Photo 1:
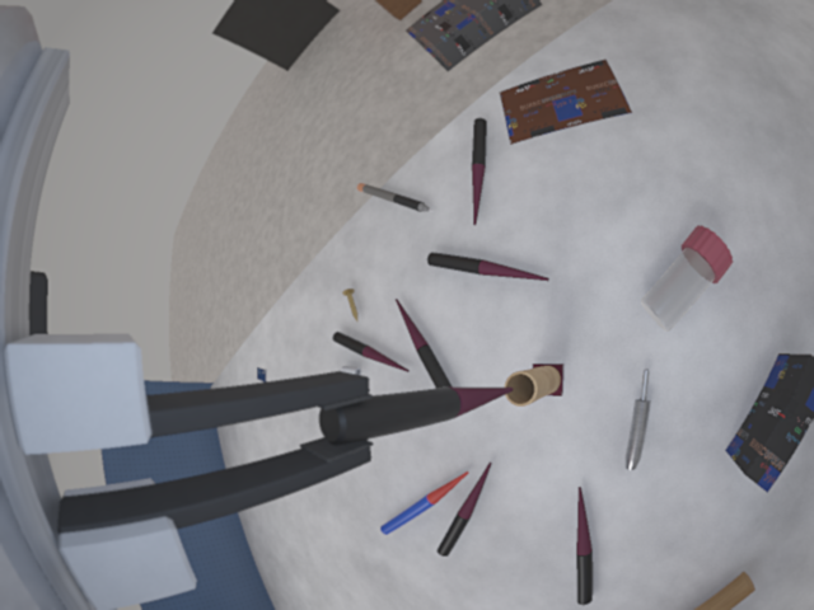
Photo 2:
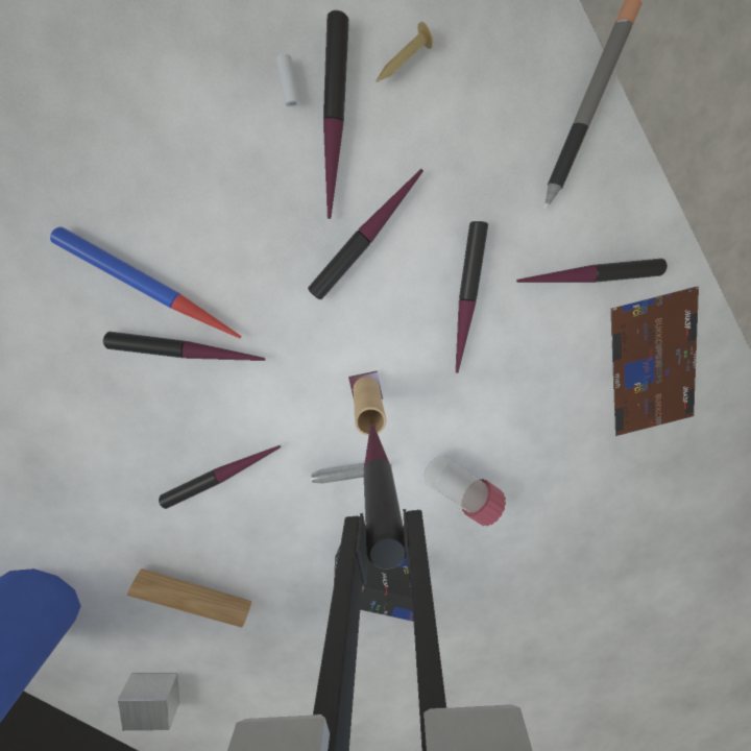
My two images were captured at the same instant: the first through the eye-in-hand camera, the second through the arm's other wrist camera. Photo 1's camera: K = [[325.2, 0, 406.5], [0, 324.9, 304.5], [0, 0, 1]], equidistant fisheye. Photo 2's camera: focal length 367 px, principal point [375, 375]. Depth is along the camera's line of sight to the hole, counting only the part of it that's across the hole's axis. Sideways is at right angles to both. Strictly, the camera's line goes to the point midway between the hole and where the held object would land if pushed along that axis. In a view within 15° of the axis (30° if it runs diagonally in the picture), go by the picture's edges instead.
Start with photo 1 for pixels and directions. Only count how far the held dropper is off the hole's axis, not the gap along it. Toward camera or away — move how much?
1.3 mm toward the camera.
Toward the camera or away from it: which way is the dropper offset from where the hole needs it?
Away
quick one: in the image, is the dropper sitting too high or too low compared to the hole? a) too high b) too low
a
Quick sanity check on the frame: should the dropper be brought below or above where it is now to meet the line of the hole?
Below
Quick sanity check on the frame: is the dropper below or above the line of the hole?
Above
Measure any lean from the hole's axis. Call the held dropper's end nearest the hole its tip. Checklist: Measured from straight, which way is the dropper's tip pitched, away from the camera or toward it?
The tip is pitched 4° toward the camera.
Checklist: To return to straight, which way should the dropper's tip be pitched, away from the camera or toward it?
The tip should be pitched 4° away from the camera.
